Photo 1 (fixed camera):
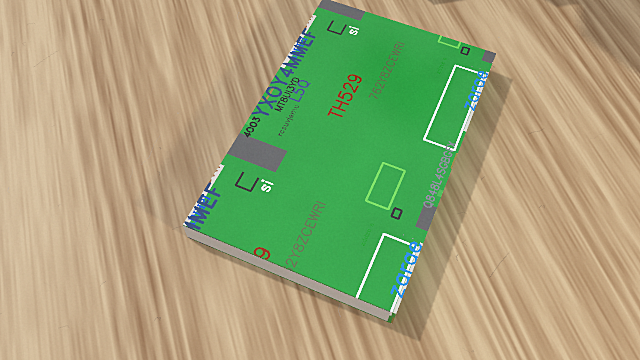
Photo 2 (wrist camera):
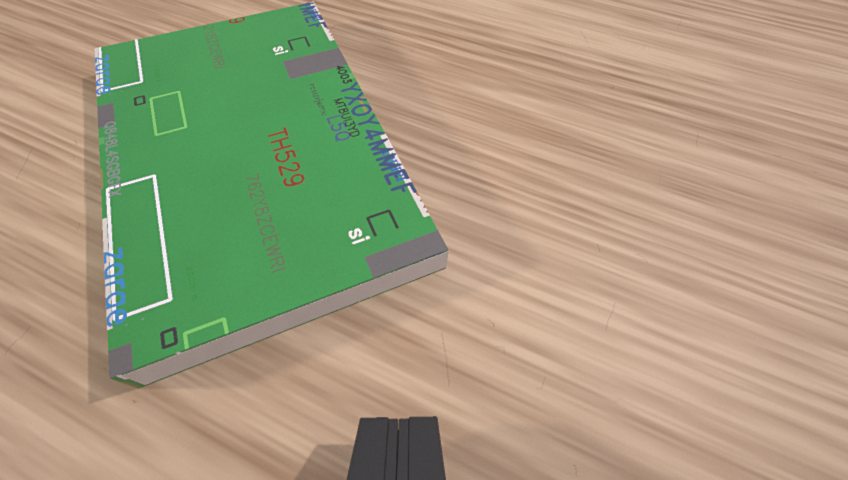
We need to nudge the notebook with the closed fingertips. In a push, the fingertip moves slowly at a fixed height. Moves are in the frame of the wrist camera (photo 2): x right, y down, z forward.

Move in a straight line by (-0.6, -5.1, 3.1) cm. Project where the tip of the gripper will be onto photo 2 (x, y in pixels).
(386, 222)

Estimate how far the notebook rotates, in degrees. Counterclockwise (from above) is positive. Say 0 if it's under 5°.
9

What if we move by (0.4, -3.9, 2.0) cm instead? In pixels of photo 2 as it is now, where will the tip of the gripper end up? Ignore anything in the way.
(416, 264)
